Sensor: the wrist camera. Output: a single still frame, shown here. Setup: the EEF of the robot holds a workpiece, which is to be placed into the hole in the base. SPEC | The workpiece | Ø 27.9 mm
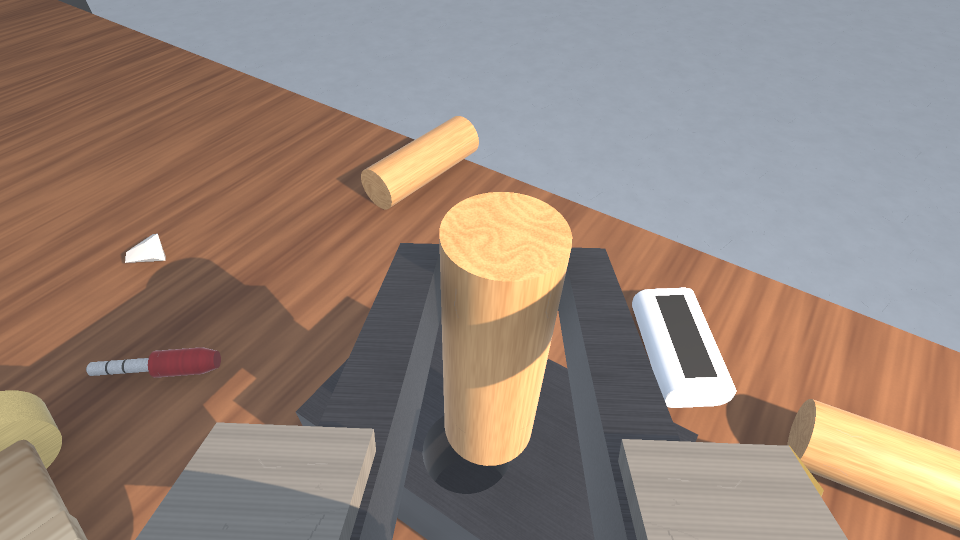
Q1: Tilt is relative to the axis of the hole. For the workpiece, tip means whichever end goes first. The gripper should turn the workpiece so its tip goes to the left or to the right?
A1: So the tip goes to the right.

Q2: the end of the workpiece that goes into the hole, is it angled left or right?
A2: left

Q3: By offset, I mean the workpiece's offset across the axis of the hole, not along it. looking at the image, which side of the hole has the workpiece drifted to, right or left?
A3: right

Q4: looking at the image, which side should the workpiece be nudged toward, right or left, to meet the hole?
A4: left

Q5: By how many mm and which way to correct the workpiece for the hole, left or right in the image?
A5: 7.2 mm left
